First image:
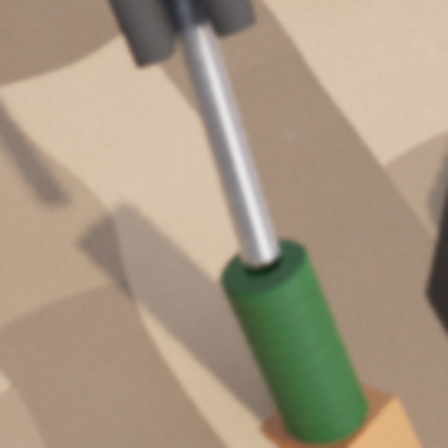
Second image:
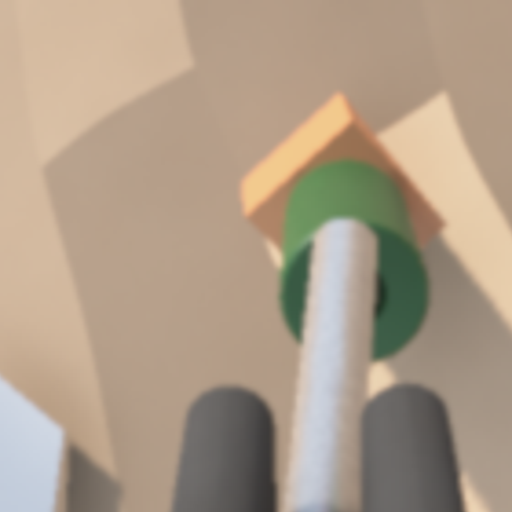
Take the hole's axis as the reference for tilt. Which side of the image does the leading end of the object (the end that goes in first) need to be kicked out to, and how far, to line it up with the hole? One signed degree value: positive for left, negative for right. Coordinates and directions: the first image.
-6°

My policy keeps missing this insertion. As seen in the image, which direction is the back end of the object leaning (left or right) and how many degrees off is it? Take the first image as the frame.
Right, 6 degrees

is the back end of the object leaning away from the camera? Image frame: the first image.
yes

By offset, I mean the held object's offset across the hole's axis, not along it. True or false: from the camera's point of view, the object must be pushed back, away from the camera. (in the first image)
True
